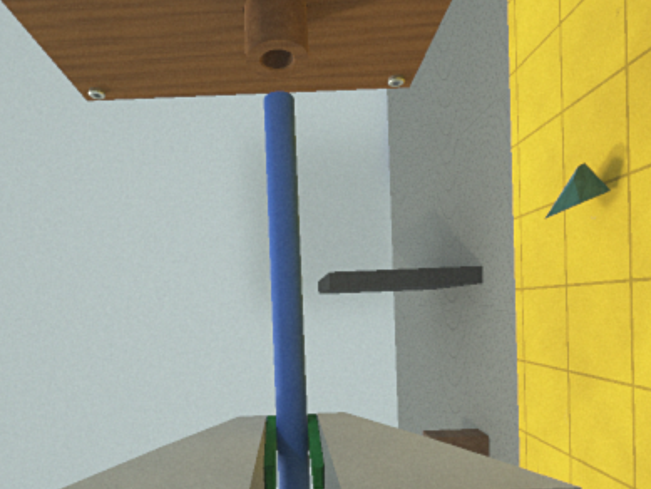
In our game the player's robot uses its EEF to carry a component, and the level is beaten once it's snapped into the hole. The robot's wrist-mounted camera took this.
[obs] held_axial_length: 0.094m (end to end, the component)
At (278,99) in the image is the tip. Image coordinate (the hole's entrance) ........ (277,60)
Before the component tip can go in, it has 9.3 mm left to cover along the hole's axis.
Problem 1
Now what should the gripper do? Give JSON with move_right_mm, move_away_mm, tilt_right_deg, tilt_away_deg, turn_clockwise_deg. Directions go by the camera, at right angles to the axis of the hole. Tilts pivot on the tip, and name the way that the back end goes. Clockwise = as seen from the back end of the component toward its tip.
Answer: {"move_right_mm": 0.0, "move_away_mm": 0.0, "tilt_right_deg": 0, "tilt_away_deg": 0, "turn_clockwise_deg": 0}
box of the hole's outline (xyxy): [261, 50, 293, 69]
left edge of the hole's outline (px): (261,61)
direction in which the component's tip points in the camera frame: [-0.04, -1.00, 0.04]
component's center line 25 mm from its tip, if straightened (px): (283,205)
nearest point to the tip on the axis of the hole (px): (278,99)
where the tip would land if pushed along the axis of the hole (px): (277,60)
